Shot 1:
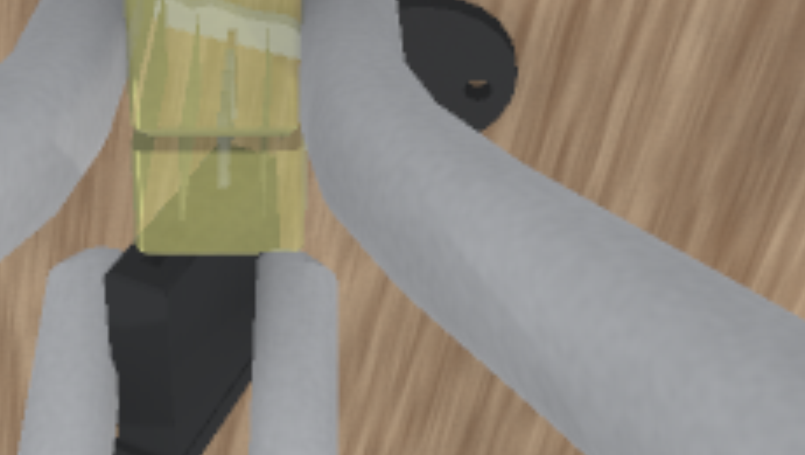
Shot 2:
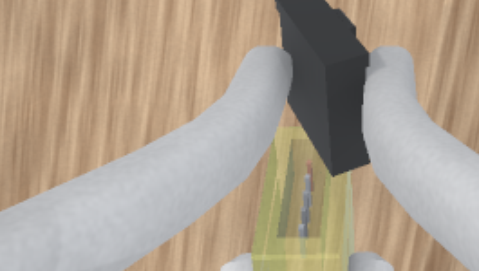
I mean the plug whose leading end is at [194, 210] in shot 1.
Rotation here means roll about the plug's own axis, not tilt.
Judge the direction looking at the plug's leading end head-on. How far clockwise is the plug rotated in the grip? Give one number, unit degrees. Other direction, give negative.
+26
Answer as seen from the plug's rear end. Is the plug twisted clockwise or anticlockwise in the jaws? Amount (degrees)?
26° anticlockwise
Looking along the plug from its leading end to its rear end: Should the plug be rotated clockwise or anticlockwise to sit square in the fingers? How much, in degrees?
26° anticlockwise
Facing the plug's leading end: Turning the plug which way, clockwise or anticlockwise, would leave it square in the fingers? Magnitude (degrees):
26° anticlockwise
